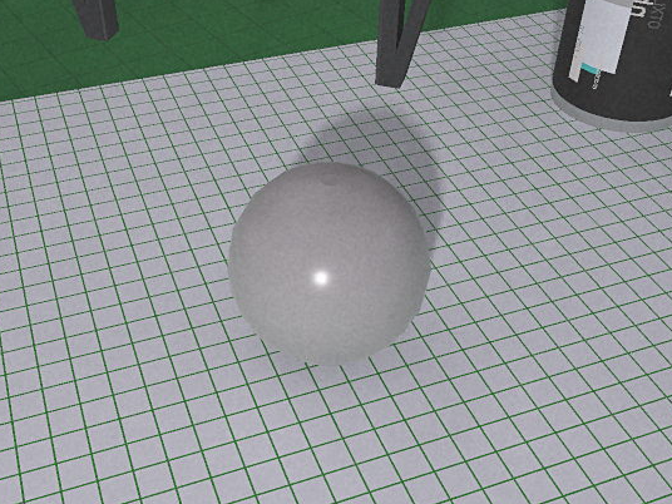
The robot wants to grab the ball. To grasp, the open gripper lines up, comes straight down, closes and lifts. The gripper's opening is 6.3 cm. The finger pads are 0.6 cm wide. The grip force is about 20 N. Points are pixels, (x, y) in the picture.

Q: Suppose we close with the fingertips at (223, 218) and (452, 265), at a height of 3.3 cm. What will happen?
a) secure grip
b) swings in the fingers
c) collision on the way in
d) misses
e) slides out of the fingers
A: a
